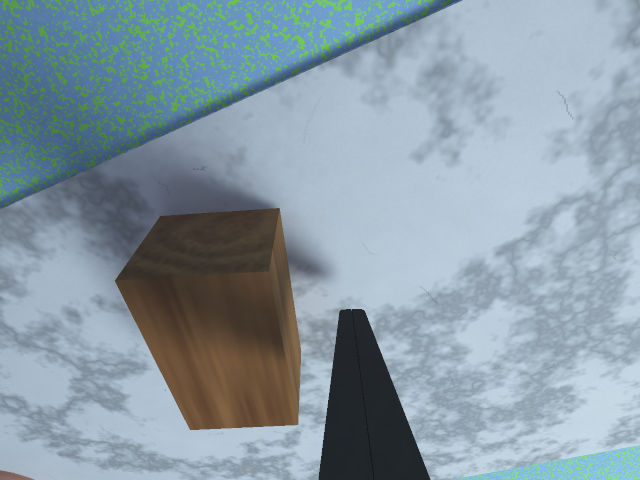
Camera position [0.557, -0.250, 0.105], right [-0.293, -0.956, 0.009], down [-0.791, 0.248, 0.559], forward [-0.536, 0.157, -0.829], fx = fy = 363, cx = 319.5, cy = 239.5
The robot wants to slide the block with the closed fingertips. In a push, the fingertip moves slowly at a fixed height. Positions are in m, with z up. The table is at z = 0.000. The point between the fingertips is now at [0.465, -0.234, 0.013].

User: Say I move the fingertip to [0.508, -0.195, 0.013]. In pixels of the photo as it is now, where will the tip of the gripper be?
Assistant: [192, 244]

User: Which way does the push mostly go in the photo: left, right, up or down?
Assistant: left

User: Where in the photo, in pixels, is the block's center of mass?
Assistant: [232, 325]

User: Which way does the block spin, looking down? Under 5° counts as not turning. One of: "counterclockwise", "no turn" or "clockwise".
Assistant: counterclockwise

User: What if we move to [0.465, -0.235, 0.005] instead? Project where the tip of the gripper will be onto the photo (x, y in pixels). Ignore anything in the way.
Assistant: [350, 296]

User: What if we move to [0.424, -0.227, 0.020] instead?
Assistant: [359, 399]

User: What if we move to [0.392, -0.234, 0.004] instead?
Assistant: [386, 401]

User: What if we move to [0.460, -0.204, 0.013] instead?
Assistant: [275, 339]

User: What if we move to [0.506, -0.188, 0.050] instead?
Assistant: [119, 351]
